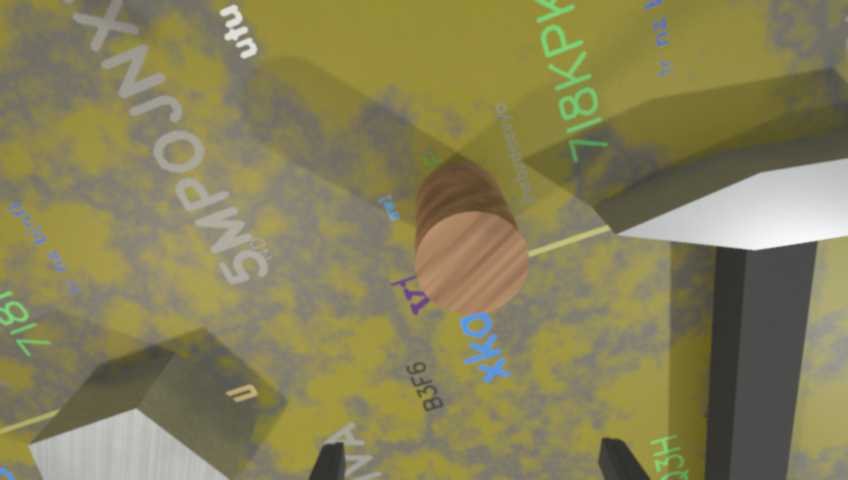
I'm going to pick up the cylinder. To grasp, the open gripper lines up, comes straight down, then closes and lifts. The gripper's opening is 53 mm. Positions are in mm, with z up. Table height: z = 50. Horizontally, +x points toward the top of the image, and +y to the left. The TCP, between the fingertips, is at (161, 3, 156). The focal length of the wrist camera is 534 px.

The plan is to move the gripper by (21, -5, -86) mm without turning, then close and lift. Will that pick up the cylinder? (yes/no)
yes

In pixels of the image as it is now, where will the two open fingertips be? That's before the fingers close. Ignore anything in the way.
(387, 213) and (543, 210)
